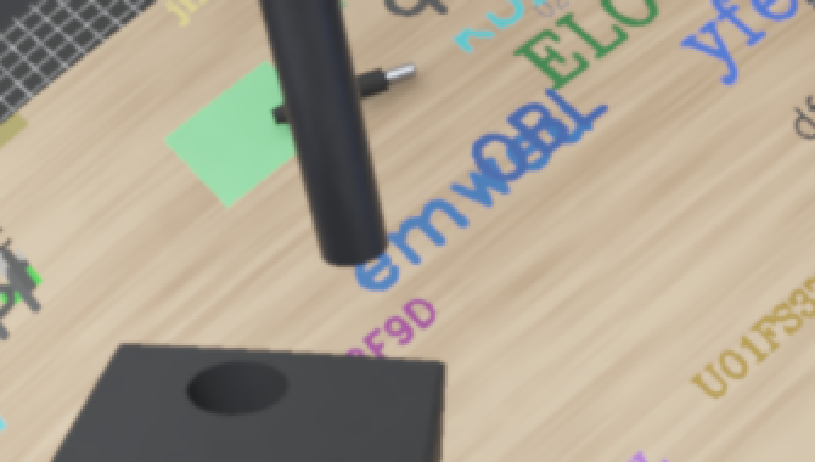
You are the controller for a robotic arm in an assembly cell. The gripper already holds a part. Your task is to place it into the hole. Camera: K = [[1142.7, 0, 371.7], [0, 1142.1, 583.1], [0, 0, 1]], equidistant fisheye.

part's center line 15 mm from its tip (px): (331,141)
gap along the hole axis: 8.0 mm
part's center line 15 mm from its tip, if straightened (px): (354,133)
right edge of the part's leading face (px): (389,241)
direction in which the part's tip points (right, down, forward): [0.17, 0.64, 0.75]
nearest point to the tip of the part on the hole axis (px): (232,325)
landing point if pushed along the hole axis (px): (354,304)
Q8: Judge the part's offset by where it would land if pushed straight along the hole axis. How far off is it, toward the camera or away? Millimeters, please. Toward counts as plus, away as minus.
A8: -18.6 mm
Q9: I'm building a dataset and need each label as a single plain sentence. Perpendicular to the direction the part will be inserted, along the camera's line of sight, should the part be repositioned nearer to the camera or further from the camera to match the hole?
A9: It should be repositioned nearer to the camera.
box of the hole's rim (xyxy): [186, 361, 288, 415]
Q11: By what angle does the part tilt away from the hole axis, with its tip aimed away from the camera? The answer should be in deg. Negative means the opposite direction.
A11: +7
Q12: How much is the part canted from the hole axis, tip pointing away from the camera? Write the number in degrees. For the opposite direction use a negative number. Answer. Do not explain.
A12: +7
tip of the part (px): (354,247)
